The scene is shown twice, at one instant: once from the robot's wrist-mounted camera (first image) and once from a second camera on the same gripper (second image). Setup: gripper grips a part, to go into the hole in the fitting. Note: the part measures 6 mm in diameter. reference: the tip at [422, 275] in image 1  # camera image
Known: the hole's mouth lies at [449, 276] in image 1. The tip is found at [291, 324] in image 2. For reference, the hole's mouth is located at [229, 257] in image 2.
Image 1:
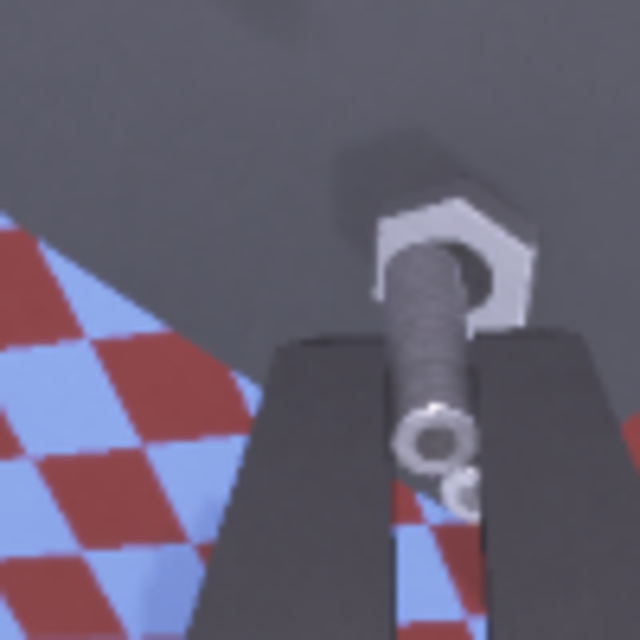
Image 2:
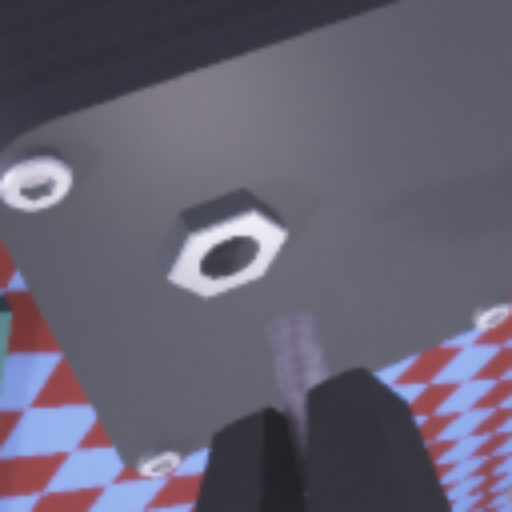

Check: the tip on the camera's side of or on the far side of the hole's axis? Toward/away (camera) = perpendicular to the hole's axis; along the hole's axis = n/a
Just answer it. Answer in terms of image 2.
far side
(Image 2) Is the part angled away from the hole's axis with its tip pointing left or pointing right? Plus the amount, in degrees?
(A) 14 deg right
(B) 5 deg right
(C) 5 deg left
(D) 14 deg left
A
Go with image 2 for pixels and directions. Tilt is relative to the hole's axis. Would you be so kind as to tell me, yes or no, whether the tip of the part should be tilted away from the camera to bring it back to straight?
Yes
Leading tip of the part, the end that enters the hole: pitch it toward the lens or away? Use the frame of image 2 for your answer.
Away
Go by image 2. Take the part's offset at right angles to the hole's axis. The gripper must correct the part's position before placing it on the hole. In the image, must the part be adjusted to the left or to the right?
To the left
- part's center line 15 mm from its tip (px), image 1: [432, 394]
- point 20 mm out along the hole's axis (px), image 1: [391, 426]
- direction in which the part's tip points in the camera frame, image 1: [-0.10, -0.55, 0.83]
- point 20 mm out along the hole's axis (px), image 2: [301, 394]
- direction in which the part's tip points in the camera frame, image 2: [-0.23, -0.92, 0.31]
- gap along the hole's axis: 8.8 mm
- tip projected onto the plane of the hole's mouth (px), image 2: [261, 268]
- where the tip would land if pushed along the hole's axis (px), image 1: [446, 216]
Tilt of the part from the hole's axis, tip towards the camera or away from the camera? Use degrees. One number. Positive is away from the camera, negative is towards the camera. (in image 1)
+6
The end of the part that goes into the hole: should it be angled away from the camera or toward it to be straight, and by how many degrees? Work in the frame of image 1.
Toward the camera, 6°
